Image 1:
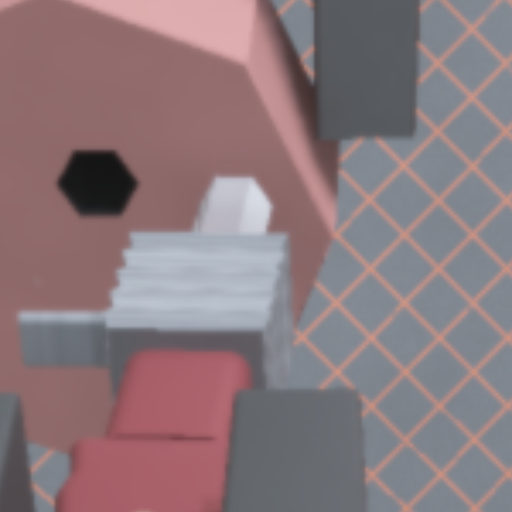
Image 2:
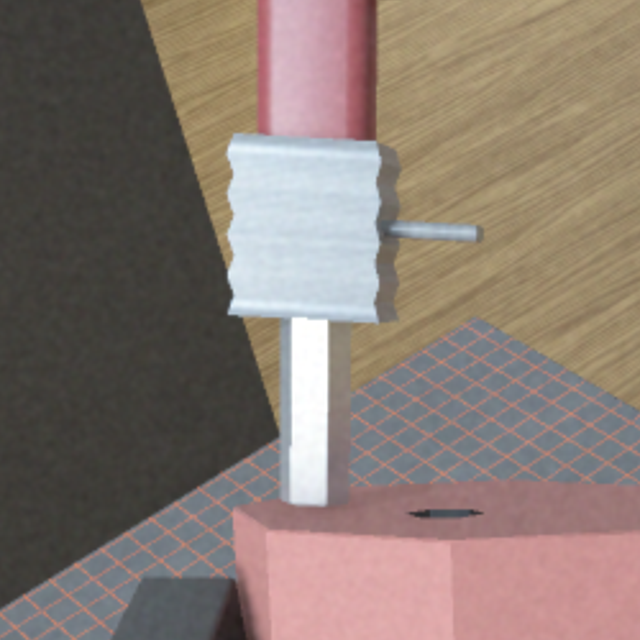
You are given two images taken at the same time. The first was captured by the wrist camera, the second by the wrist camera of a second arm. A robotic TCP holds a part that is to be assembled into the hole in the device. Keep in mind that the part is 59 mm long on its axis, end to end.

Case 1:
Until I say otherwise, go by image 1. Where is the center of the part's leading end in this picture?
[236, 203]

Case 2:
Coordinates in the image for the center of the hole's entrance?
[97, 183]

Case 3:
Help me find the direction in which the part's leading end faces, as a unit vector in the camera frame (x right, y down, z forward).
[0.05, -0.57, 0.82]

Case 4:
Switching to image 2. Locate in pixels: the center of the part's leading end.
[314, 502]

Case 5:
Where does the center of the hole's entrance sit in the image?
[445, 513]

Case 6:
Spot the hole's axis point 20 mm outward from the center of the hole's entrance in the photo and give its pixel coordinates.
[435, 227]

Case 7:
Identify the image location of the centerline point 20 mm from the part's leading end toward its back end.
[316, 219]

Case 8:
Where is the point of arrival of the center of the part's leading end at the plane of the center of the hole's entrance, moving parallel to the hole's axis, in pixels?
[315, 511]

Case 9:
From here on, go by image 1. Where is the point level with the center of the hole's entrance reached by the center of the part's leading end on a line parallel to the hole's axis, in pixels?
[236, 199]

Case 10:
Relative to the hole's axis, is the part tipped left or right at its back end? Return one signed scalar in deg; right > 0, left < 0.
-3

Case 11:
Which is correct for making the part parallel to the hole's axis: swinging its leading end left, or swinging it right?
left

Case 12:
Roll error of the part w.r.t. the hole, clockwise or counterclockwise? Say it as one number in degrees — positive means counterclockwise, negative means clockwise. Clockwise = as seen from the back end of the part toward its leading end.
0

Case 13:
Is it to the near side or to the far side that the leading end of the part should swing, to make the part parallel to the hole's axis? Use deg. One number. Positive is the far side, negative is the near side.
+1

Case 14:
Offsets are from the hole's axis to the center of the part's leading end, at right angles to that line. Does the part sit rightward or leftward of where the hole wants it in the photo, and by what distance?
Rightward, 10 mm

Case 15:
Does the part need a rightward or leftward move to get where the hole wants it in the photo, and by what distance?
Leftward, 10 mm
